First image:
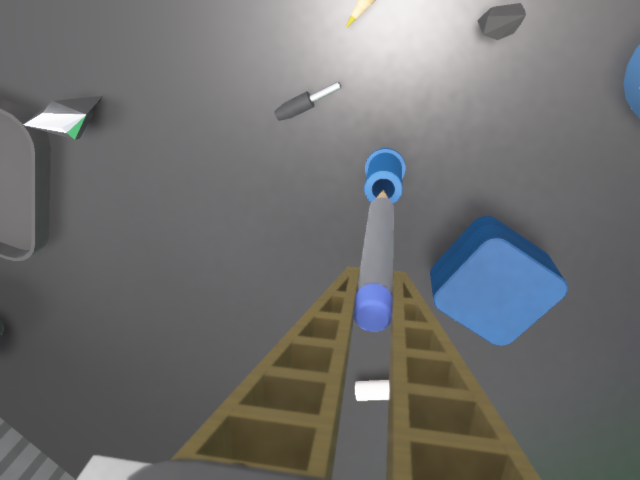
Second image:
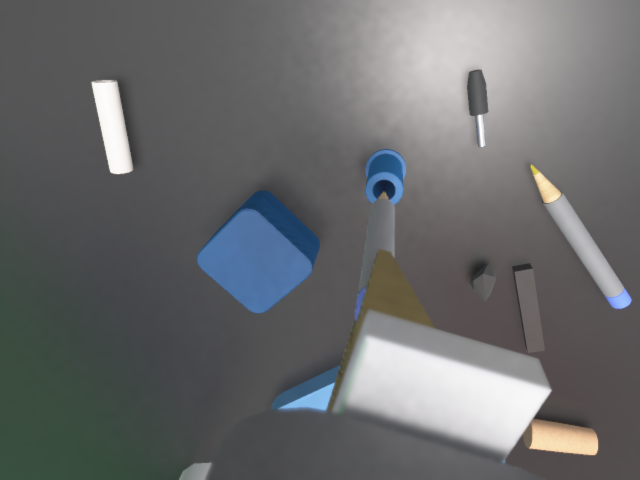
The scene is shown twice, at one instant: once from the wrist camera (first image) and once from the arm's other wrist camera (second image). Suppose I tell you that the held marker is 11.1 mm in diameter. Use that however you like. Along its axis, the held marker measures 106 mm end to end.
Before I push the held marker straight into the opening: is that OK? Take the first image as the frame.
Yes. It's lined up and straight, so guide it straight in.
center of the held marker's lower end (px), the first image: [383, 191]
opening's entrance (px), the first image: [383, 189]
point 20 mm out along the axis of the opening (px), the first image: [382, 203]
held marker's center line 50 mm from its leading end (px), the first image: [379, 234]
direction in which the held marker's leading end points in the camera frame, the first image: [0.15, -0.44, 0.89]
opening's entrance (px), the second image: [384, 190]
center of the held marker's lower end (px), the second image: [383, 192]
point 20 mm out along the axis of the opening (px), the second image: [382, 205]
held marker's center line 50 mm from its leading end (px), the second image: [380, 235]
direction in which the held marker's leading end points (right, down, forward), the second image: [0.15, -0.44, 0.89]
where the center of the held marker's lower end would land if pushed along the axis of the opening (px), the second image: [384, 190]
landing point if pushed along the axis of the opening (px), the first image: [383, 189]

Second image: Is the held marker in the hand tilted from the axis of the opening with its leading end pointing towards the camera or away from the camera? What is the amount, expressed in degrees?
0°
